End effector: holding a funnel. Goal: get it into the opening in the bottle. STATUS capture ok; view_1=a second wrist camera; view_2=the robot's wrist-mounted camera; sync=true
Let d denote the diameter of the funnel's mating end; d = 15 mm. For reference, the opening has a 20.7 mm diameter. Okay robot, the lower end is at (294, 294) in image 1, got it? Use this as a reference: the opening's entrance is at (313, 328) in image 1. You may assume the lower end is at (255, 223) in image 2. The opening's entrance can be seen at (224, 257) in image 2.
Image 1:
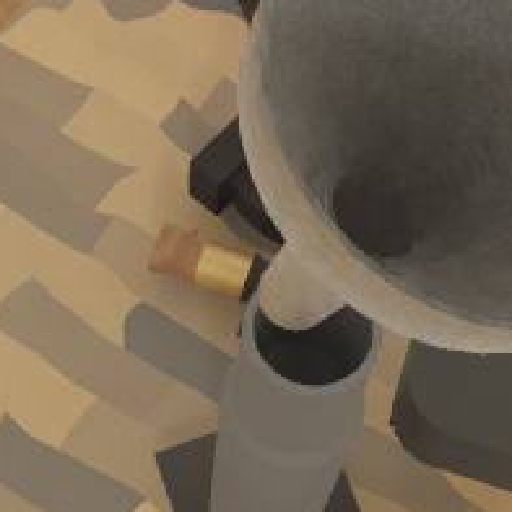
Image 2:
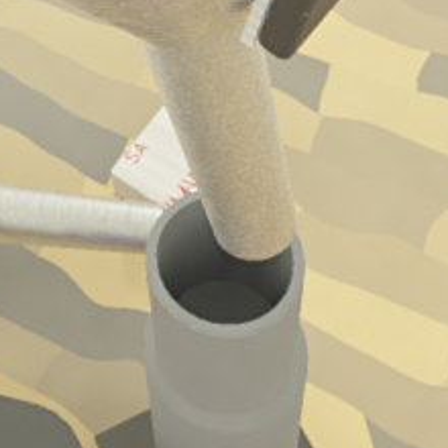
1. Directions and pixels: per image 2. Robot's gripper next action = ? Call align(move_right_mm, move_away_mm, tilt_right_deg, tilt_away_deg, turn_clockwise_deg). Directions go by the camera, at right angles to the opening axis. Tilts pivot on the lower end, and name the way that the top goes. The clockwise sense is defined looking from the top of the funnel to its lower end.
align(-4.4, 0.0, 11, -7, 0)
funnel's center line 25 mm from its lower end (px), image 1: (337, 251)
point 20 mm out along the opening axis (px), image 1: (326, 279)
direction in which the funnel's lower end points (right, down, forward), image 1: [-0.30, 0.30, 0.91]
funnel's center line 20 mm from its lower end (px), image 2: (229, 136)
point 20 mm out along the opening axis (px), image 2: (224, 195)
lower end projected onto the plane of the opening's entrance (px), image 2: (253, 260)
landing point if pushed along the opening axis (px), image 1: (288, 323)
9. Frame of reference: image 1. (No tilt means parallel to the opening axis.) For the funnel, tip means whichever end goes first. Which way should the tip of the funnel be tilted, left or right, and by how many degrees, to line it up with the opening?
Right, 11 degrees
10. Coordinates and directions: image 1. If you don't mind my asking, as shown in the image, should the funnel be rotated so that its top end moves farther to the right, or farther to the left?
Its top end should move 11° farther to the left.
